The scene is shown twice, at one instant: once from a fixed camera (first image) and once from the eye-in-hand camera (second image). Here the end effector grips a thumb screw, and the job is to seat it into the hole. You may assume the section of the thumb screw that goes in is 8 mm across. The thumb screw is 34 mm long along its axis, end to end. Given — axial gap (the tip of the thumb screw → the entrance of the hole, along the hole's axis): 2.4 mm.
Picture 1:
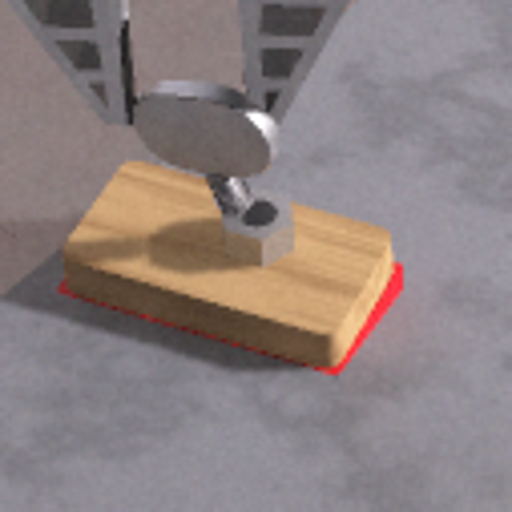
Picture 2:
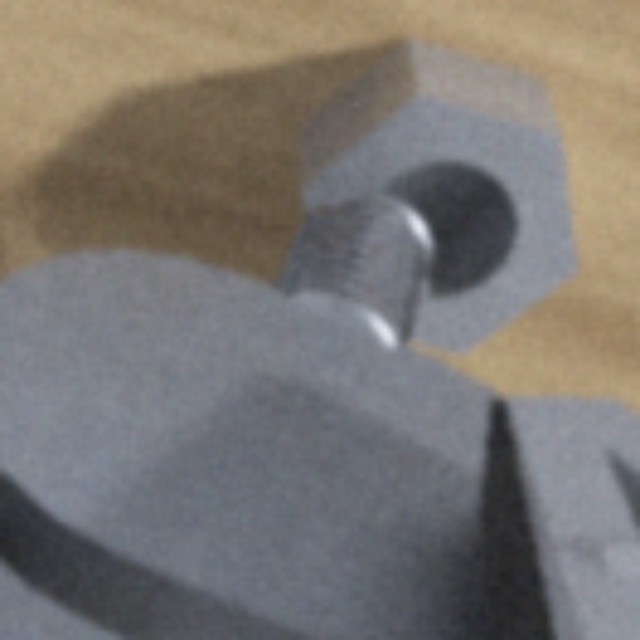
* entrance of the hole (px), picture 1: (257, 213)
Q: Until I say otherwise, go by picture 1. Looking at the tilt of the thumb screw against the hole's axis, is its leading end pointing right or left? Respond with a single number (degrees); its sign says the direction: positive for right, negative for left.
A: 14
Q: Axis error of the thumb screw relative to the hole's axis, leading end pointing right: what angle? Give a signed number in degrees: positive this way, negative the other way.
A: 14
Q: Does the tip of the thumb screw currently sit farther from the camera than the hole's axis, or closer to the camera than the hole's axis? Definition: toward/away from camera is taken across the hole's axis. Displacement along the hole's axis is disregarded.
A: farther
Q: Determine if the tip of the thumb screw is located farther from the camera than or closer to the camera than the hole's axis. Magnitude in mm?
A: farther, 1 mm
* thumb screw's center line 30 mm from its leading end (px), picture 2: (245, 580)
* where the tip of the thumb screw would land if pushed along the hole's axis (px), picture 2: (362, 229)
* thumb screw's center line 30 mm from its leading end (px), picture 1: (194, 104)
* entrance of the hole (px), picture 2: (442, 230)
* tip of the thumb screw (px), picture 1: (235, 203)
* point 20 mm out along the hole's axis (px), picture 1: (253, 144)
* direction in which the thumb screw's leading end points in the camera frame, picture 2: [0.24, -0.61, 0.76]
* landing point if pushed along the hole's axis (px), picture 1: (236, 211)
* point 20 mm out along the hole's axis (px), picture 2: (479, 420)
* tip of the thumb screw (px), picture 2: (364, 248)
